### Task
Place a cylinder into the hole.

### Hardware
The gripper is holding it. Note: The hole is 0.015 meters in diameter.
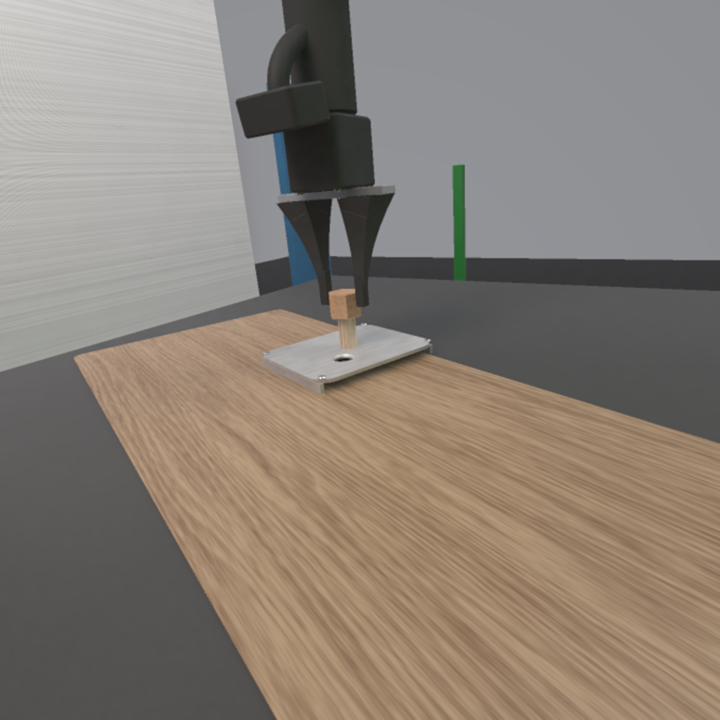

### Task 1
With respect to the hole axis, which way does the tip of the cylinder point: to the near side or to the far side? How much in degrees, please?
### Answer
0°

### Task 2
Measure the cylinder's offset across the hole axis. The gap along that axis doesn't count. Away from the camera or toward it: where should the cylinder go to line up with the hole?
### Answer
Toward it

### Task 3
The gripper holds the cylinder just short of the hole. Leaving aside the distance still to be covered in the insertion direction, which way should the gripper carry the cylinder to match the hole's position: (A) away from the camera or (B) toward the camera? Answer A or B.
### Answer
B
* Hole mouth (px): (343, 357)
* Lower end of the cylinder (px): (349, 346)
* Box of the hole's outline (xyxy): [333, 354, 352, 361]
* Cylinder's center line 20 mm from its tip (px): (346, 323)
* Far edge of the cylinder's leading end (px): (348, 343)
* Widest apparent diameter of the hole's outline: 19 px
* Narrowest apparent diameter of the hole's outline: 6 px
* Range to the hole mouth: 37.4 cm

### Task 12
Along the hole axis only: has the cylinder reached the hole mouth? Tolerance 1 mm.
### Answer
Yes
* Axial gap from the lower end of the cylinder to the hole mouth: 0 mm
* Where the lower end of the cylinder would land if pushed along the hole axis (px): (349, 346)
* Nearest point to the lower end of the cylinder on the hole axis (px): (343, 357)
